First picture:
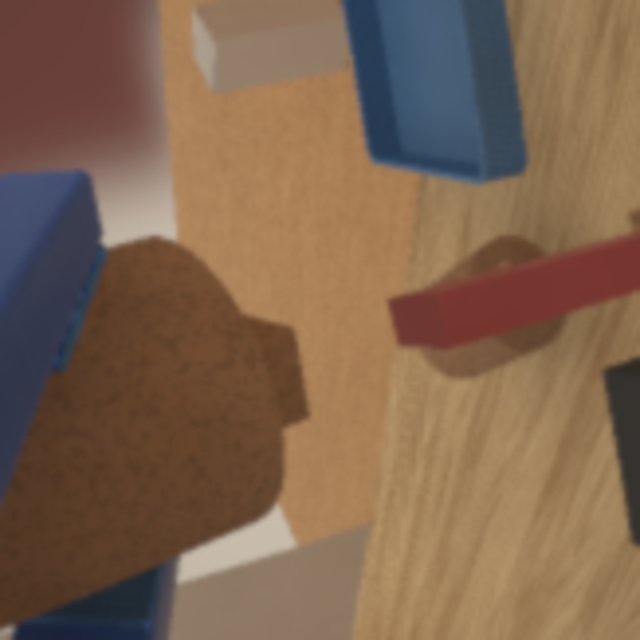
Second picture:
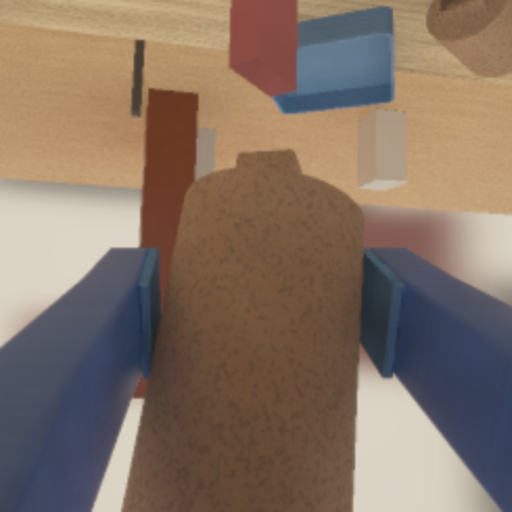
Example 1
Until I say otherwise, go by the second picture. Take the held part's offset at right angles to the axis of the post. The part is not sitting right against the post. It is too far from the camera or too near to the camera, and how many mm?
Too far from the camera, by 7.4 mm.

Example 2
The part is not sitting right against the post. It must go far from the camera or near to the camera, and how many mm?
Near to the camera, by 7.4 mm.

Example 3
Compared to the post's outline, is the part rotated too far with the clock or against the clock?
with

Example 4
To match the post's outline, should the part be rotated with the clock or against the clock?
against

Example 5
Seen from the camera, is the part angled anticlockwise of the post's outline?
No

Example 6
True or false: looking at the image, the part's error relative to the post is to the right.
True

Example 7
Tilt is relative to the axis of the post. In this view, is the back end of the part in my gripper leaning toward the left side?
Yes

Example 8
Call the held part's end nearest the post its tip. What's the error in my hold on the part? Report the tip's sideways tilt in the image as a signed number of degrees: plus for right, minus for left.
5°

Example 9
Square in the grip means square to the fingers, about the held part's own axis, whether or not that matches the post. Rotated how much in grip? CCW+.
+22°

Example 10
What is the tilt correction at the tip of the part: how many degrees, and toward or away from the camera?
15° toward the camera

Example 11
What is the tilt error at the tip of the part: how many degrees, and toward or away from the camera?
15° away from the camera

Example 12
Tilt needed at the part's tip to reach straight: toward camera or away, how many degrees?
Toward, 15°
